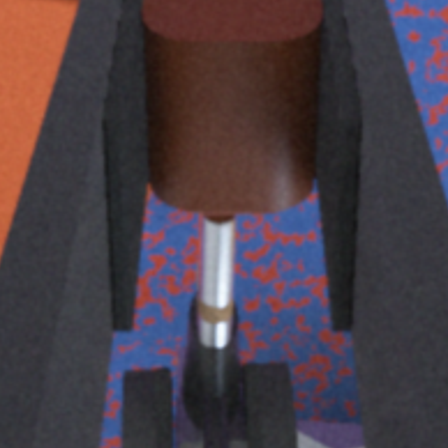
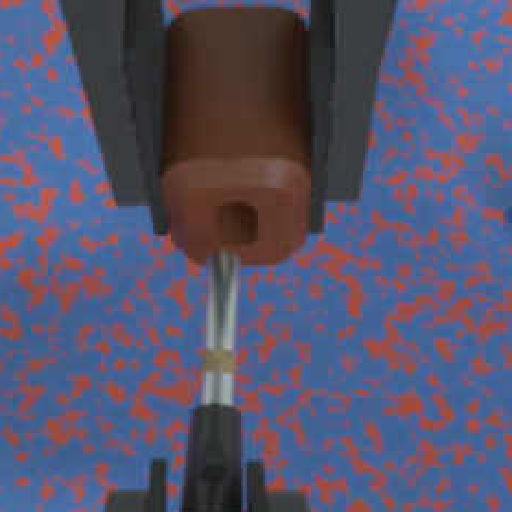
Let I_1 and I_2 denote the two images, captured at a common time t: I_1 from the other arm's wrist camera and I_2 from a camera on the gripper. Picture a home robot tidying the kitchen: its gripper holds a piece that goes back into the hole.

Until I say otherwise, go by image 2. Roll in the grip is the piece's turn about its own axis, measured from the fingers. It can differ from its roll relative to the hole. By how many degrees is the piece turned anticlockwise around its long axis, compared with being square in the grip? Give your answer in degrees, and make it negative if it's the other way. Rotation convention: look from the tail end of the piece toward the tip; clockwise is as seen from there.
0.0
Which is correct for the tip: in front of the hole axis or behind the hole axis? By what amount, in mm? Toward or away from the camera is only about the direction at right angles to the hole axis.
0 mm
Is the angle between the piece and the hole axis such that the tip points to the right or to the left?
Right
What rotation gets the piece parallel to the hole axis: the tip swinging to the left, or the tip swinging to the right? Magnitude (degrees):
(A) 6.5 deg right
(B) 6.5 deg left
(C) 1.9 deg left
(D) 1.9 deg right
C
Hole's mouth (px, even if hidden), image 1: [232, 160]
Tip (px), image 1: [218, 196]
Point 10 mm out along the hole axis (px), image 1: [232, 237]
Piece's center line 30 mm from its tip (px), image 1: [210, 399]
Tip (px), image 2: [223, 267]
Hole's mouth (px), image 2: [236, 224]
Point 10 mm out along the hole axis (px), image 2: [236, 309]
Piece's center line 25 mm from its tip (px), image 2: [212, 493]
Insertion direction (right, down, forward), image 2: [0.02, -0.95, 0.32]
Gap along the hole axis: 5 mm
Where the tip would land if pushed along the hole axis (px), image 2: [224, 226]
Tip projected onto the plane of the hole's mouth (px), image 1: [217, 158]
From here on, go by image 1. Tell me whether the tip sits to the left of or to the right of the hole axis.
Left
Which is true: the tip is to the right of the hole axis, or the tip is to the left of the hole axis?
Left
